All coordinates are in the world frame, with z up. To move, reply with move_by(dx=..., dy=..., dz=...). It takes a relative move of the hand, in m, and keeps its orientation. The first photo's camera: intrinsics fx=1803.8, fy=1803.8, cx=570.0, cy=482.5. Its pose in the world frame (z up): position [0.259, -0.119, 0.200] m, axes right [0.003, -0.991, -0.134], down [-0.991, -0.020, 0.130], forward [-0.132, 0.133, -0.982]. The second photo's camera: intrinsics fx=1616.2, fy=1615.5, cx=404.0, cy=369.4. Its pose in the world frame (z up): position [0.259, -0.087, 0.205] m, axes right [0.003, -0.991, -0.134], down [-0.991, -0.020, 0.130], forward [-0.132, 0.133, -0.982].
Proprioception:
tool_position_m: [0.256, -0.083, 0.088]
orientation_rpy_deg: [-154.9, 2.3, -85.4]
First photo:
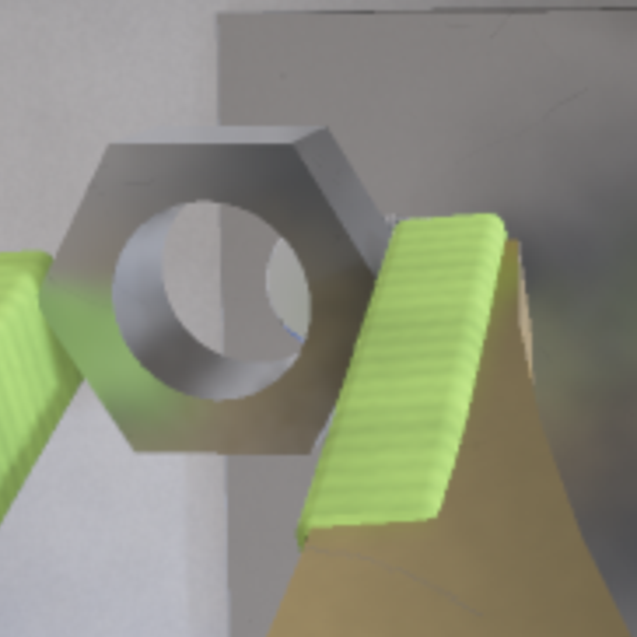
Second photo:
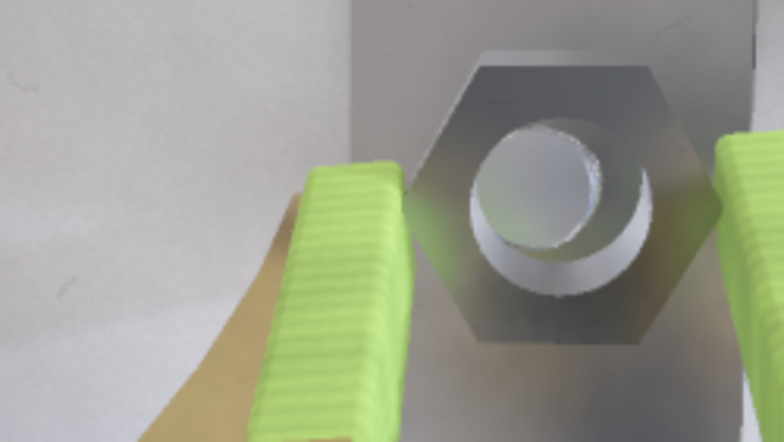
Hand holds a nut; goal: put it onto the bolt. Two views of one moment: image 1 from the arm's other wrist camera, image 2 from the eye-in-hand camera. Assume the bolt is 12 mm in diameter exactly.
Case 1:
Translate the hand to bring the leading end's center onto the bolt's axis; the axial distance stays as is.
move_by(dx=-0.001, dy=0.004, dz=0.000)
